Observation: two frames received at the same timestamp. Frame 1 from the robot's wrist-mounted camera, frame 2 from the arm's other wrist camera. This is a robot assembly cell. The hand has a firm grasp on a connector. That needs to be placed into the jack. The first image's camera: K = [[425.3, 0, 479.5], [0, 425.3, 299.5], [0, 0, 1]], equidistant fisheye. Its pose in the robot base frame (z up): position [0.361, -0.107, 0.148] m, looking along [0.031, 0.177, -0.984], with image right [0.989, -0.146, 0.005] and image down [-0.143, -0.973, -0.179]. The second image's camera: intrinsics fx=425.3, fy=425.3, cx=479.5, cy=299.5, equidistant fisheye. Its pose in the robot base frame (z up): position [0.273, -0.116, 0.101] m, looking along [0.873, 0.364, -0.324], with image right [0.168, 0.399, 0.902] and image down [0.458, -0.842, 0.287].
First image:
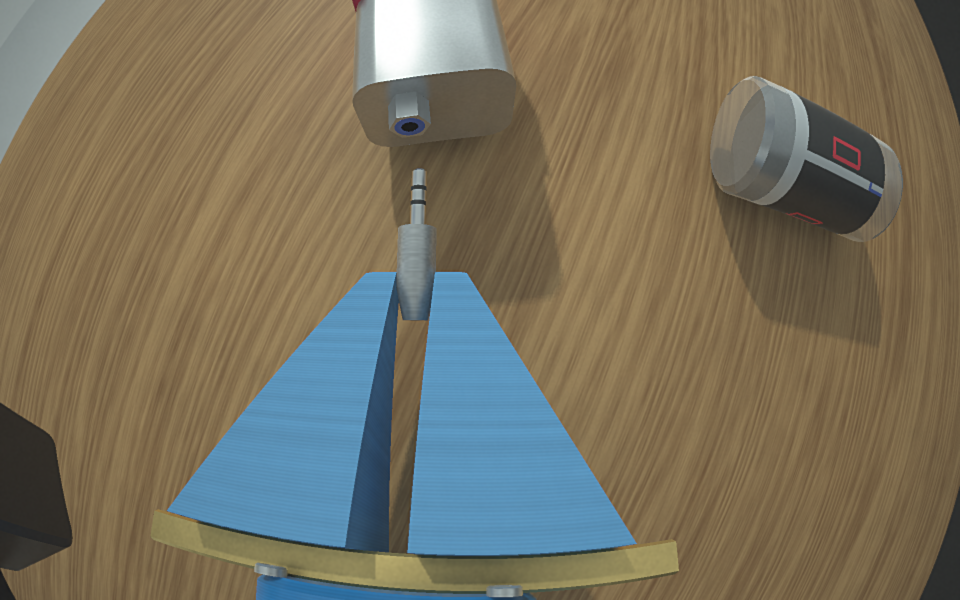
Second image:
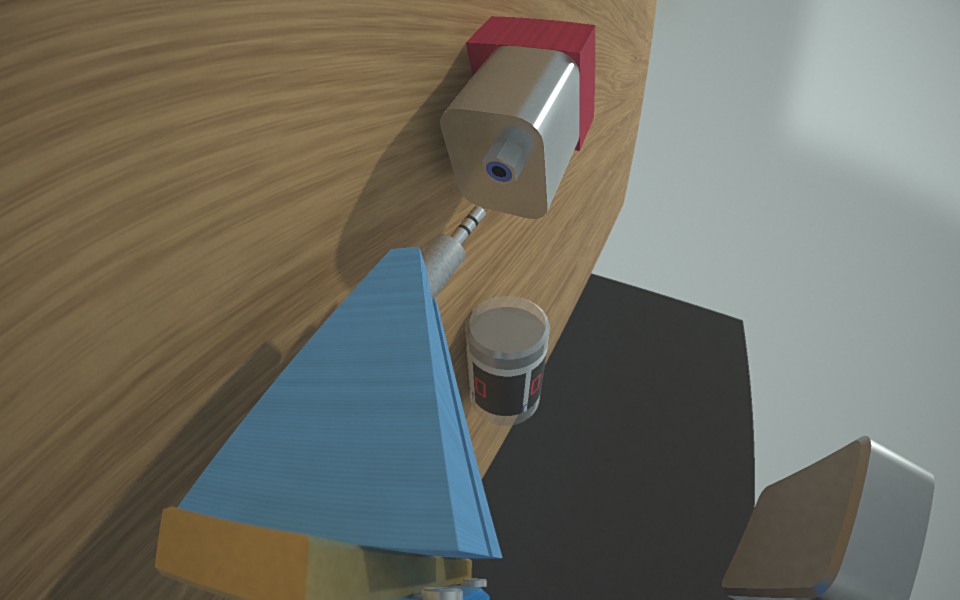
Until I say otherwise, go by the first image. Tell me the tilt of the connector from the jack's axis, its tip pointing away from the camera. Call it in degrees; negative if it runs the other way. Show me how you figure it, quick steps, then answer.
Tip at (419, 170)
30 mm back along its center line: (415, 300)
If it were straight, that would be at (431, 297)
The difference has a component of 3.0 px farther from the camera
At about 0.91 px/mm, that's 3.0 / 0.91 = 3.3 mm
Its rear end leans asin(3.3 / 30) = 6° that way, so its tip points closer to the camera
Final answer: -6
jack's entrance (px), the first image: (409, 126)
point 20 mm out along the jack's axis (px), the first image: (415, 200)
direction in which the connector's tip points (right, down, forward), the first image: [0.00, -1.00, 0.08]
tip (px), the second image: (480, 210)
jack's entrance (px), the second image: (499, 171)
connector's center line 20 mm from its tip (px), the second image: (435, 265)
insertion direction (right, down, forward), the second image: [0.40, -0.83, 0.38]
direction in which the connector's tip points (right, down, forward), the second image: [0.51, -0.73, 0.46]
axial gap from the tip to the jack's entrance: 12.6 mm
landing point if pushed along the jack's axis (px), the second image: (499, 175)
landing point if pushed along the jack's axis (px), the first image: (416, 126)
